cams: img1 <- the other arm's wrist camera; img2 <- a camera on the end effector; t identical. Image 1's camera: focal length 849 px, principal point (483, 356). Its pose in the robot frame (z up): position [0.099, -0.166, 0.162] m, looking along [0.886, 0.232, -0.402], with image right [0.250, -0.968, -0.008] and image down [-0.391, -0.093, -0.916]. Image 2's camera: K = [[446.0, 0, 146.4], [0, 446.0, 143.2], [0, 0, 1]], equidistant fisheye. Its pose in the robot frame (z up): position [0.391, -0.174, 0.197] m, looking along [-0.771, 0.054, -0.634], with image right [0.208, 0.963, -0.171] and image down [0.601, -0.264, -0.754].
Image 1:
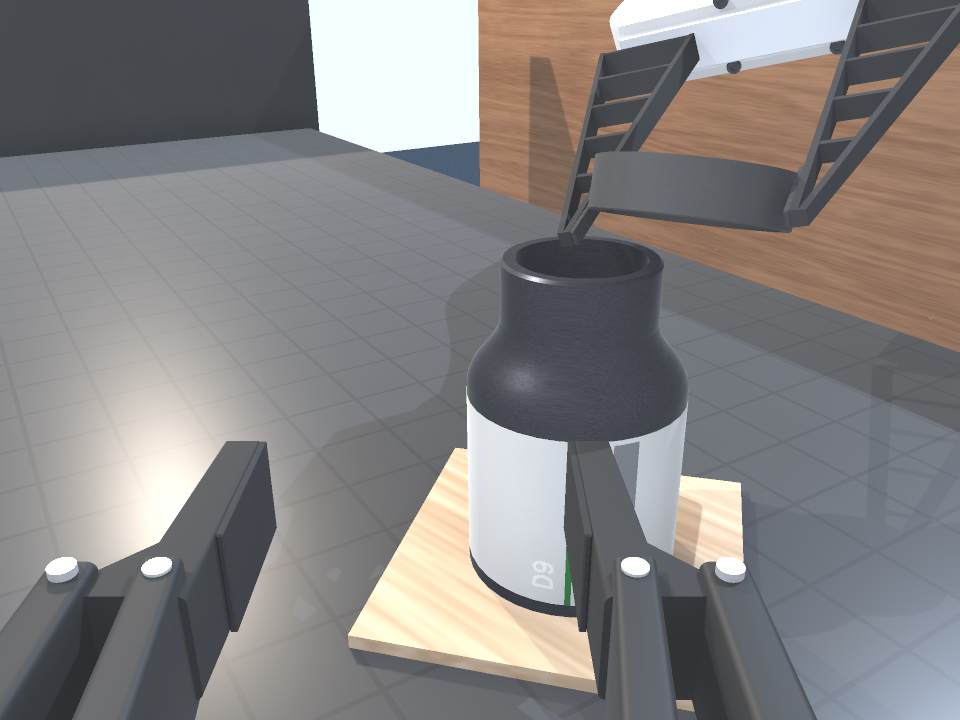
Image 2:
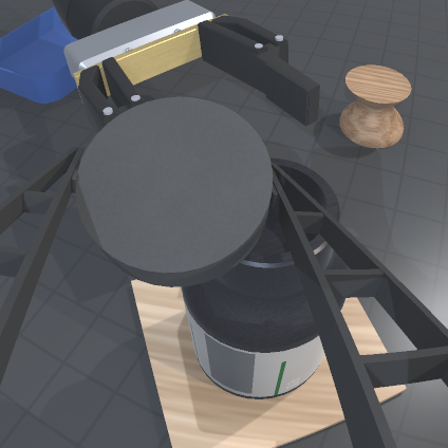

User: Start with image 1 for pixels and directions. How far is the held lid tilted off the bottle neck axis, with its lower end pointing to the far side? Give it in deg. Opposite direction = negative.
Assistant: -16

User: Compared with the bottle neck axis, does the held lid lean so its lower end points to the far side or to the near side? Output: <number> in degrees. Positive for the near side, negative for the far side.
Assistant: 16

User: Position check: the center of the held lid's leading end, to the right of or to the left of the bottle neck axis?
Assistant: right

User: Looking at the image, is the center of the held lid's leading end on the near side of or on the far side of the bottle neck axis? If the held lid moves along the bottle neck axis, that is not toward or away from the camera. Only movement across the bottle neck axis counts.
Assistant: near side

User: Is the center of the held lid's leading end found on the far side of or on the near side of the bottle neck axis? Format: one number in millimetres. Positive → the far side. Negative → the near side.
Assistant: -4
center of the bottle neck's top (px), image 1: (581, 257)
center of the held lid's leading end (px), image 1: (687, 220)
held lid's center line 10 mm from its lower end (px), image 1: (693, 179)
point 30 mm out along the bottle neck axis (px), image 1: (585, 140)
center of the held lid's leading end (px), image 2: (177, 199)
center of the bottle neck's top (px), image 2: (268, 205)
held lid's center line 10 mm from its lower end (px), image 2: (173, 181)
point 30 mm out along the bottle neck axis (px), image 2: (270, 125)
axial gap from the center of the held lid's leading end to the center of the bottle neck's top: 12 mm
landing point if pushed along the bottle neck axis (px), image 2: (182, 226)
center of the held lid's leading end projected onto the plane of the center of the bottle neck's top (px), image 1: (683, 266)

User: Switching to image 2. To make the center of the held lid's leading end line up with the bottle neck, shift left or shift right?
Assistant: right

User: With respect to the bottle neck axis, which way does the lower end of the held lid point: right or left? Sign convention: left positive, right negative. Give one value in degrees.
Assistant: 1

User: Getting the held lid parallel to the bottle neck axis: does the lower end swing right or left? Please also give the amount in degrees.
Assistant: right, 1°

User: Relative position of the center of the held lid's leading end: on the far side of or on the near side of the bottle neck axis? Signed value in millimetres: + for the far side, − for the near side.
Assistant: -5

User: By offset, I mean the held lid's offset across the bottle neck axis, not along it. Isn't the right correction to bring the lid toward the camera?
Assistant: No
